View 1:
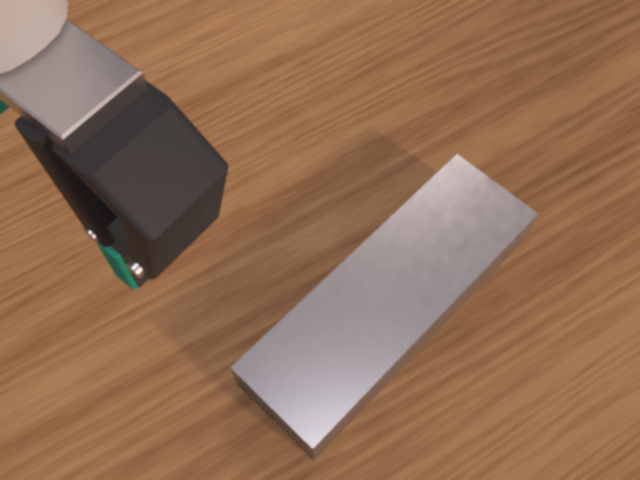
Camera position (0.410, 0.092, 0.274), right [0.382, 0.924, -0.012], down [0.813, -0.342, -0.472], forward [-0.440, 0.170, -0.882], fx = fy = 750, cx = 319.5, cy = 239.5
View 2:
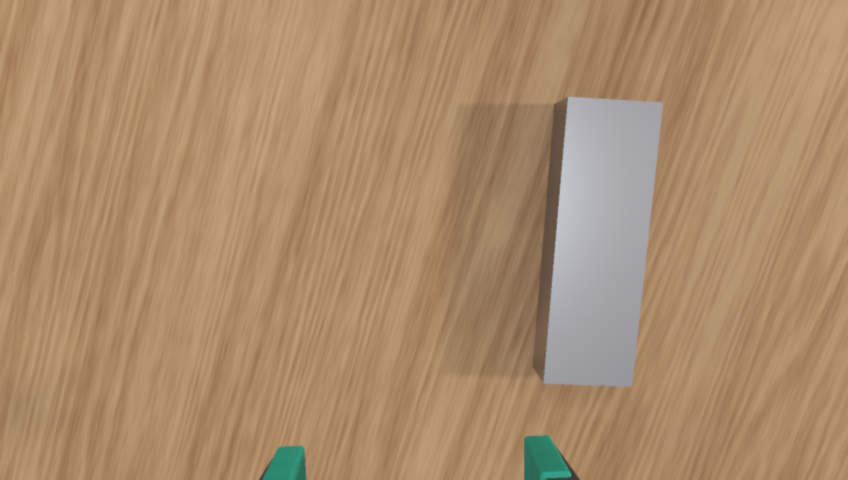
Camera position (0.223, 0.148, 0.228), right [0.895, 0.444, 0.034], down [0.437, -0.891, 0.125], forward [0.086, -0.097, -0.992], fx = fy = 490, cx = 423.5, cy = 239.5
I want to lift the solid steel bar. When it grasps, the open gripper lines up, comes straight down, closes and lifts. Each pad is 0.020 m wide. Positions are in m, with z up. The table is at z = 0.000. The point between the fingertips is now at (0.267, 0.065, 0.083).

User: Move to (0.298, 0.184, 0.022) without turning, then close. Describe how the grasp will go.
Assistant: The fingers miss it, and close on air.

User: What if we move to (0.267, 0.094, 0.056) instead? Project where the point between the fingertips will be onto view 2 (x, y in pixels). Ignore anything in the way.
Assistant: (449, 363)

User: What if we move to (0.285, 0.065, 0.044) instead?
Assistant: (455, 434)
